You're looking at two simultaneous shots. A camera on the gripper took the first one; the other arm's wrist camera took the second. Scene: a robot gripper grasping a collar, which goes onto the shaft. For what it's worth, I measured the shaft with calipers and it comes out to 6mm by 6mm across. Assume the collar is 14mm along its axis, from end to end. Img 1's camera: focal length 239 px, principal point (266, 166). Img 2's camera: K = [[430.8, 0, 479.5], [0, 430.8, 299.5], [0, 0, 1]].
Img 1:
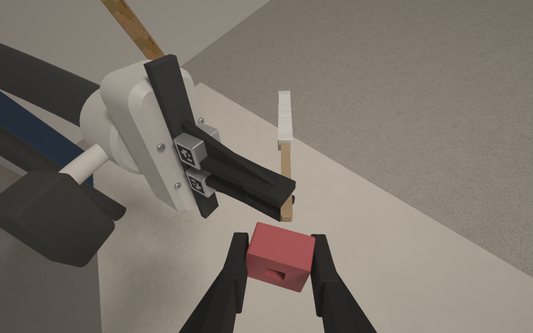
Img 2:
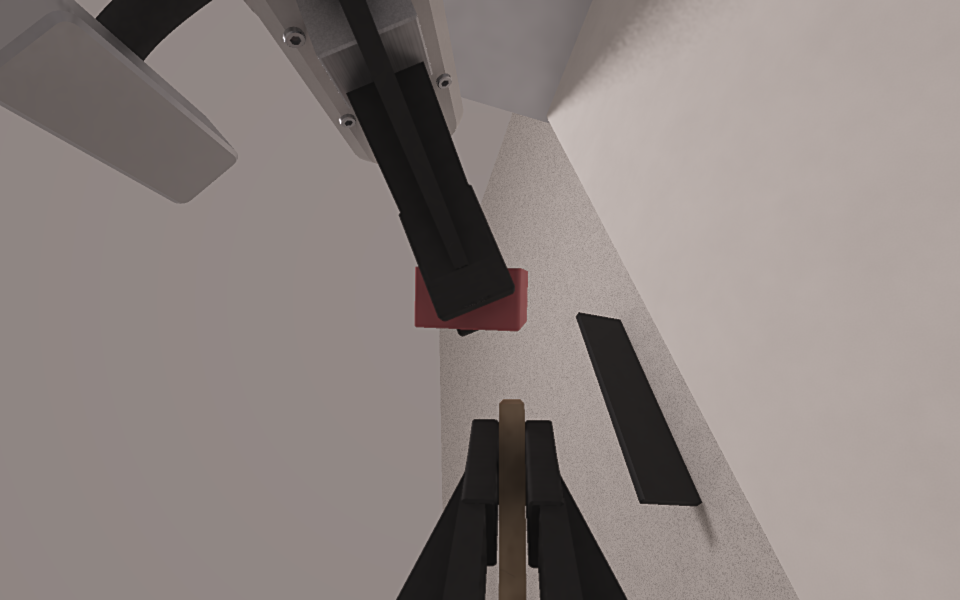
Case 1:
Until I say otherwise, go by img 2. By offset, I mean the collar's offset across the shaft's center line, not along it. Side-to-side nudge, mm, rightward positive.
9.0 mm
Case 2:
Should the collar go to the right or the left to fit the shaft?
It should go to the right.
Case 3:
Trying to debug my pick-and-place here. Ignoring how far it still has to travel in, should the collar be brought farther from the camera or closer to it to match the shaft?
Farther
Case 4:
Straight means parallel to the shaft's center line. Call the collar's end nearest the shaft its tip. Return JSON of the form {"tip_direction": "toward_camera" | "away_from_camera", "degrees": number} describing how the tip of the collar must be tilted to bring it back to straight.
{"tip_direction": "toward_camera", "degrees": 13}
